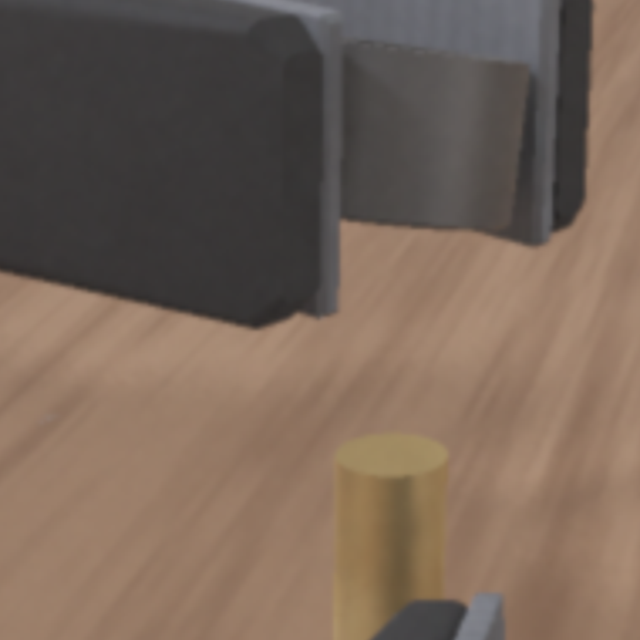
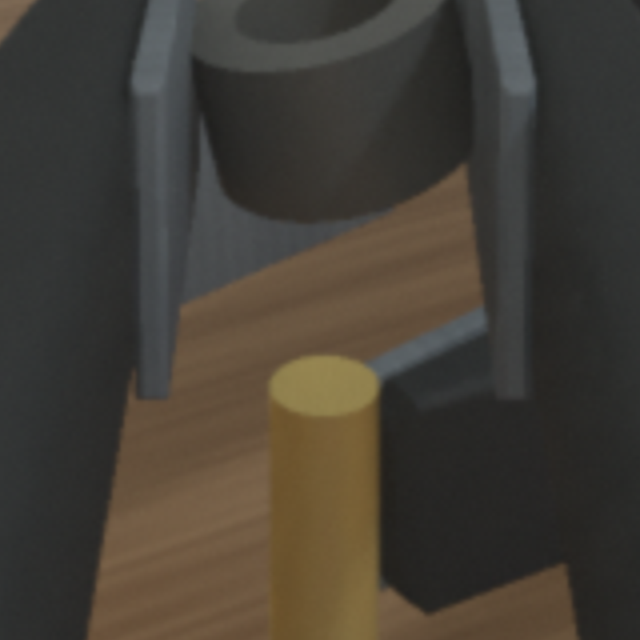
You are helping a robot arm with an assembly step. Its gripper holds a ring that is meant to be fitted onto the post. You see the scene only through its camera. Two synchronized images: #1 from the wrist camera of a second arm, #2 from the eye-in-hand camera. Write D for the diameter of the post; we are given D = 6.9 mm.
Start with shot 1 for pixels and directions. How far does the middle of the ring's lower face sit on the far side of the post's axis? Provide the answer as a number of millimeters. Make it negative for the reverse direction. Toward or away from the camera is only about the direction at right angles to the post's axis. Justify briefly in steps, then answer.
Shot 1: lower end at (370, 211), post at (392, 454)
Shot 2: lower end at (350, 149), post at (324, 385)
Let g be the gap along the axis, d the offset away from shot 1's camera, and s the offset to the right in shot 1
s ≈ -1.5 mm
In shot 1 it looks 14.5 mm out along the axis: 0.92 g + 0.39 d = 14.5
In shot 2 it looks 1.6 mm across the axis (right is positive): -0.73 d - 0.68 s = 1.6
Solving: g = 16.1 mm, d = -0.8 mm
So: -0.8

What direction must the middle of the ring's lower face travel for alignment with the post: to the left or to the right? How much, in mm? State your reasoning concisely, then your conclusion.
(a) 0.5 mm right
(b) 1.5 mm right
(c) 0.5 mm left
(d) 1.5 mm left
Lower end at (370, 211), post at (392, 454)
Gap along the axis ≈ 16.0 mm
Pushed straight on, it lands at (366, 459)
Its miss has a component of 25.4 px to the left
Scale that way ≈ 16.41 px/mm
Offset = 25.4 / 16.41 = 1.5 mm
So: b

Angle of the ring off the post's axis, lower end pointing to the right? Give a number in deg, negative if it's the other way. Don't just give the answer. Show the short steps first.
Lower end at (370, 211)
10 mm back along its center line: (390, 45)
If it were straight, that would be at (373, 47)
The difference has a component of 17.1 px to the right
At about 17.19 px/mm, that's 17.1 / 17.19 = 1.0 mm
Its back end leans asin(1.0 / 10) = 6° that way, so its lower end points to the left
So: -6

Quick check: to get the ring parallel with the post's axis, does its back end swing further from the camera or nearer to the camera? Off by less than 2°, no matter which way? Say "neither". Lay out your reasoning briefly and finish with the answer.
If it were straight, the ring would be seen about 73° from end-on
It's seen about 85° from end-on
Its back end leans 85 - 73 = 12° further from the camera, so its lower end points nearer to the camera
So: nearer
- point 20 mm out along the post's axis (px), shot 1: (398, 144)
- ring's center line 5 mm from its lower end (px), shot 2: (333, 76)
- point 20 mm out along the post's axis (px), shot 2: (324, 84)
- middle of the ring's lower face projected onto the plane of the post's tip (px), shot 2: (350, 390)

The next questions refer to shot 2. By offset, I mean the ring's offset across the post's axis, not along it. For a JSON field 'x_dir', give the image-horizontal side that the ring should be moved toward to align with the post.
left
